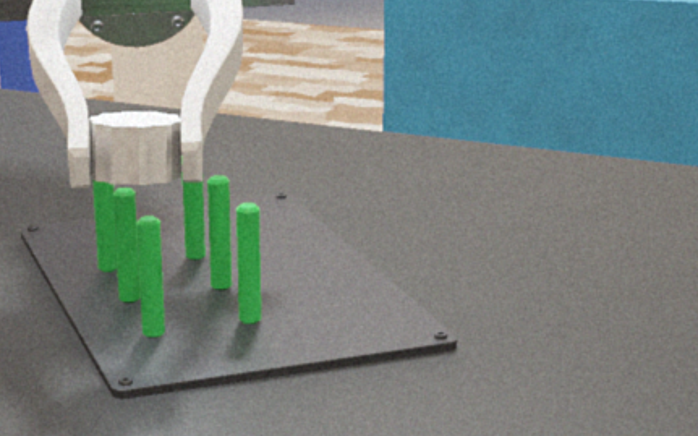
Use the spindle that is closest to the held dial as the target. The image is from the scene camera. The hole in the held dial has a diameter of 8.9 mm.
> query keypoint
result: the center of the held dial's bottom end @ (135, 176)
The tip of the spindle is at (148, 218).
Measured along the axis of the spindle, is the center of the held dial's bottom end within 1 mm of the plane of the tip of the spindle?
no
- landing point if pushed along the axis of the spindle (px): (137, 220)
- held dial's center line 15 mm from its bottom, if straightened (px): (133, 136)

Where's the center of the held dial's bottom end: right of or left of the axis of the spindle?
left

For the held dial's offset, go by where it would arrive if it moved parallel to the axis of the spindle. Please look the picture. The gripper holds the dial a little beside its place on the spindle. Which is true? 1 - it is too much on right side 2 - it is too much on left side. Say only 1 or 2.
2

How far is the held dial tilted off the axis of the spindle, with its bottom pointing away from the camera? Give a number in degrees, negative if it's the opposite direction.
-6.2

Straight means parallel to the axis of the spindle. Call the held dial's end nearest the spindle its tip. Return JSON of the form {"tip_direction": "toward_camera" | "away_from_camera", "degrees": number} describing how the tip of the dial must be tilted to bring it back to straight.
{"tip_direction": "away_from_camera", "degrees": 6.2}

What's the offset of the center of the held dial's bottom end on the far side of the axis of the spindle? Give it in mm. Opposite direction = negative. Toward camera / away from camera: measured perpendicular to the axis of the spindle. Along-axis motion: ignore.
-1.7
